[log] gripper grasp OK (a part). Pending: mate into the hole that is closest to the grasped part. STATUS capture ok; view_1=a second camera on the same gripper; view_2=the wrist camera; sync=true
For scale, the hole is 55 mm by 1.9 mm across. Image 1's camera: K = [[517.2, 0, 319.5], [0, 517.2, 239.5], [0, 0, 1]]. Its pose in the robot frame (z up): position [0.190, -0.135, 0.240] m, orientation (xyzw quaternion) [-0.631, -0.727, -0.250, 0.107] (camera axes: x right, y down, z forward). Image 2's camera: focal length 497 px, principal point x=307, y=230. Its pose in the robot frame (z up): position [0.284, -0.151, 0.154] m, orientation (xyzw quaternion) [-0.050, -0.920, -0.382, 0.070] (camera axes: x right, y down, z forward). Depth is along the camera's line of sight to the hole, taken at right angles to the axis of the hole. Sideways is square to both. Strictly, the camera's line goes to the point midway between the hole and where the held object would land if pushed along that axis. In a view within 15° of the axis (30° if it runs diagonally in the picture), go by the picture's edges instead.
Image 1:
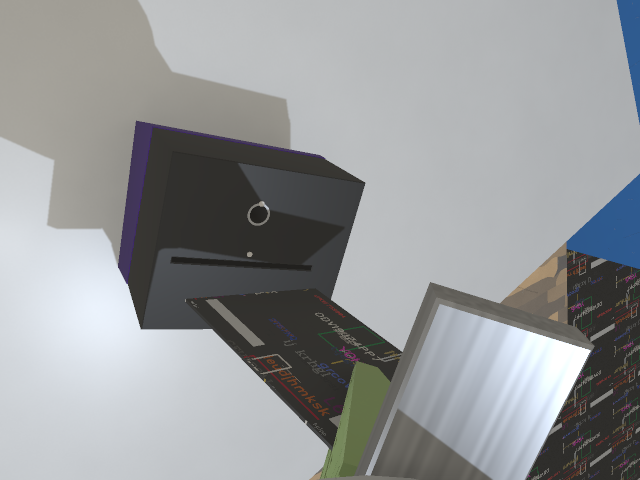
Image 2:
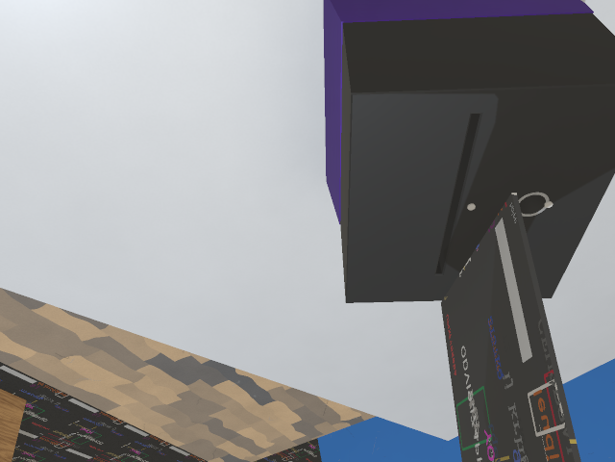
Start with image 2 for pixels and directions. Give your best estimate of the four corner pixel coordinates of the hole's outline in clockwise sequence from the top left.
x=471, y=116, x=480, y=116, x=442, y=273, x=436, y=274
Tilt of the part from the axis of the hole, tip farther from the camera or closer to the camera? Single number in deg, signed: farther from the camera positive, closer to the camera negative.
-14
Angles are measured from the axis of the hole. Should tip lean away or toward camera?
away
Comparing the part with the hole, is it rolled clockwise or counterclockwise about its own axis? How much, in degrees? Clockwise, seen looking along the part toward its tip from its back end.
2° clockwise
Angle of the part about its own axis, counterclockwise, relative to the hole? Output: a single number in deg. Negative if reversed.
-2
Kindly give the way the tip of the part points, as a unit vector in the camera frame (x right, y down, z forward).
[0.00, -0.87, 0.49]
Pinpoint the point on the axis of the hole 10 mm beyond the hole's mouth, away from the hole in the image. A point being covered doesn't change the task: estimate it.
x=463, y=234
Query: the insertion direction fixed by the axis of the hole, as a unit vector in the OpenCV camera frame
[0.00, -0.71, 0.70]
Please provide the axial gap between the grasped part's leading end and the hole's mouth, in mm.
20.7
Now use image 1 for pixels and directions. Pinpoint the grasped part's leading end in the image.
x=256, y=293
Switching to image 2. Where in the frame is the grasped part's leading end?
x=470, y=258
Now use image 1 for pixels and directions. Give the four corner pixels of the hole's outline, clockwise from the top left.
x=173, y=257, x=311, y=266, x=310, y=270, x=172, y=262
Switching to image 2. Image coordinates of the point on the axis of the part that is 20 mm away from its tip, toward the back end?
x=485, y=346
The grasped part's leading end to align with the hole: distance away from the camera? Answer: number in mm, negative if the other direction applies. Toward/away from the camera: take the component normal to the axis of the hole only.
+3.5
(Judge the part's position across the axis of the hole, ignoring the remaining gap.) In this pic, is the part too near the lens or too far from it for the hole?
Too near
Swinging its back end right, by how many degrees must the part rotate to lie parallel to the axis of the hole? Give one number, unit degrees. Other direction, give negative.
+6
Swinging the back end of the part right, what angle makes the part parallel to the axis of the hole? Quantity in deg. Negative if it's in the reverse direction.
+6
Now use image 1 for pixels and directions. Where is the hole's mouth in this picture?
x=246, y=264
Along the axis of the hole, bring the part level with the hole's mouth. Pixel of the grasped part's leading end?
x=238, y=267
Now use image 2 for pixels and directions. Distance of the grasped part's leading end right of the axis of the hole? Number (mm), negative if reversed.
-0.1
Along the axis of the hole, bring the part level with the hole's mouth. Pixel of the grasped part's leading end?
x=451, y=197
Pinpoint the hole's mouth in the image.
x=454, y=206
